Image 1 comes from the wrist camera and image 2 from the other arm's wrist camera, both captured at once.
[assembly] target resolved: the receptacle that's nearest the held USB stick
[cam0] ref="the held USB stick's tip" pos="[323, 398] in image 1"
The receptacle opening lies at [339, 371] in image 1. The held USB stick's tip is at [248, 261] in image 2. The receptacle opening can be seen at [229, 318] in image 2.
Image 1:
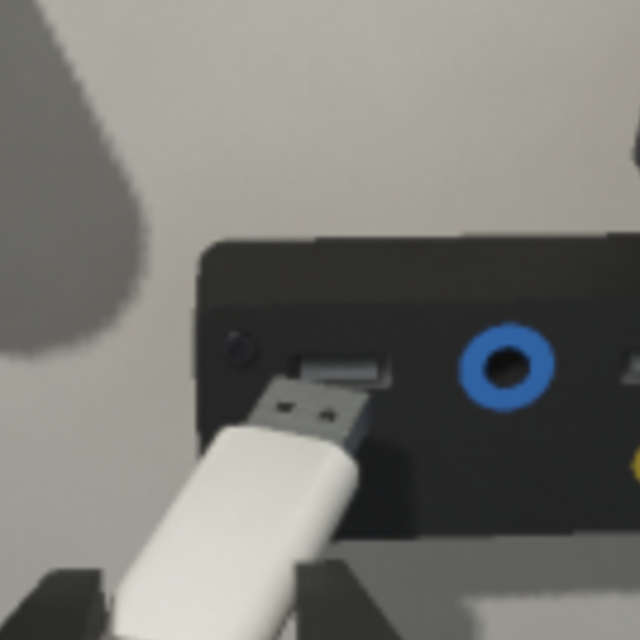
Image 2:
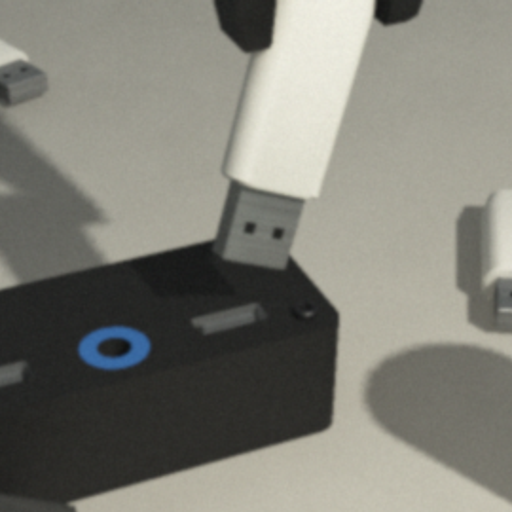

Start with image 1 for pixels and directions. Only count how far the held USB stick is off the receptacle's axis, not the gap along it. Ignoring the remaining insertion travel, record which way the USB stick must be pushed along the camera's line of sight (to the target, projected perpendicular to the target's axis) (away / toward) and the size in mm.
Away, 2.4 mm
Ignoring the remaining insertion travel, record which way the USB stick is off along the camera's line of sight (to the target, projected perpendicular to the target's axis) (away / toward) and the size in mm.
Toward, 2.4 mm
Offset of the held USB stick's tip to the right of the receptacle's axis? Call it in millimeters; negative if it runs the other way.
-2.3
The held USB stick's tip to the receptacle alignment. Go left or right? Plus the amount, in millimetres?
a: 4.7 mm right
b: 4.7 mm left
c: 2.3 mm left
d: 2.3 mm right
d
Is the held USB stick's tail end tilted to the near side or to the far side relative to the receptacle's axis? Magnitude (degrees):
8° to the far side
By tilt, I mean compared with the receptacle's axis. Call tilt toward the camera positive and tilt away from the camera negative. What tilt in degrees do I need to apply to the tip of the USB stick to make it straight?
-8°
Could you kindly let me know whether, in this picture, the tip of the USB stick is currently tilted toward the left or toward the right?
The tip is tilted toward the right.
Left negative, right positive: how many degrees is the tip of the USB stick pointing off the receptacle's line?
23°
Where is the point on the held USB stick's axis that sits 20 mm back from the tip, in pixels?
[261, 503]
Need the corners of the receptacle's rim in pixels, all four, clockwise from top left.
[288, 354], [390, 352], [389, 389], [288, 391]
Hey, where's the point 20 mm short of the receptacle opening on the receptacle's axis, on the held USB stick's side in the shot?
[349, 448]
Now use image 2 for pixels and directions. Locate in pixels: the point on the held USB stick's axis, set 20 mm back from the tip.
[283, 134]
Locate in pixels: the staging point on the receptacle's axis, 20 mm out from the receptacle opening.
[228, 209]
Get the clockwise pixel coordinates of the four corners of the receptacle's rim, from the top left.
[190, 319], [257, 302], [269, 317], [201, 335]
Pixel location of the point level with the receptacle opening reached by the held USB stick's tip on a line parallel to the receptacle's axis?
[248, 321]
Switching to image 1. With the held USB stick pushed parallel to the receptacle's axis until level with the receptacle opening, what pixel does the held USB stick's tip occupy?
[319, 357]
